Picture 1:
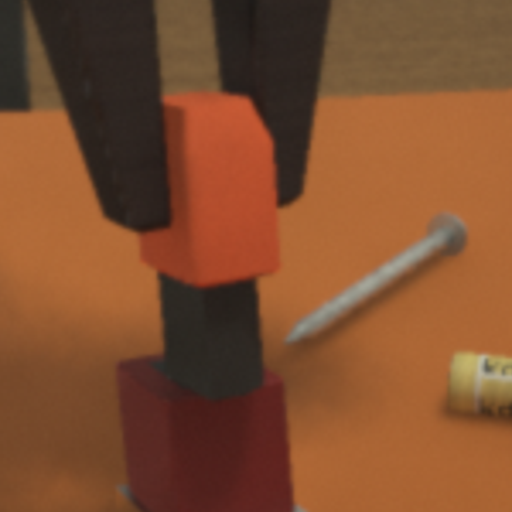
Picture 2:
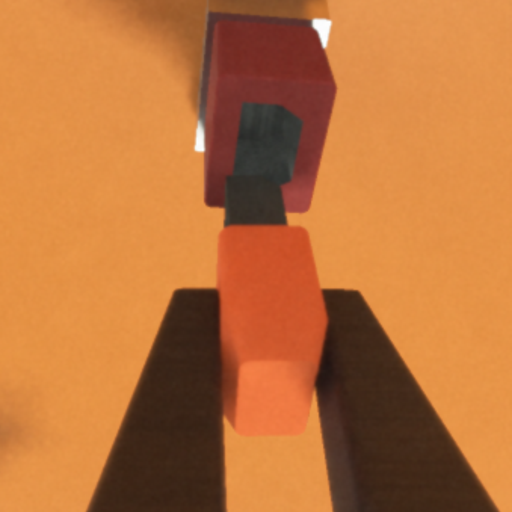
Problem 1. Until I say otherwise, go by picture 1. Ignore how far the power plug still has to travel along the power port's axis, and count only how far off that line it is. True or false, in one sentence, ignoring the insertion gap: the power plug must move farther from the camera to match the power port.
True, it must move farther from the camera.

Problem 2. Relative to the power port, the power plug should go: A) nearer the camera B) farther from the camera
B

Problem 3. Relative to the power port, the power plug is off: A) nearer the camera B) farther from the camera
A

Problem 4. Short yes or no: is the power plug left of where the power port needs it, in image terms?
No

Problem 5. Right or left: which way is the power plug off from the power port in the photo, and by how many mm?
Right, 3.1 mm

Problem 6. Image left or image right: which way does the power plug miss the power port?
Image right
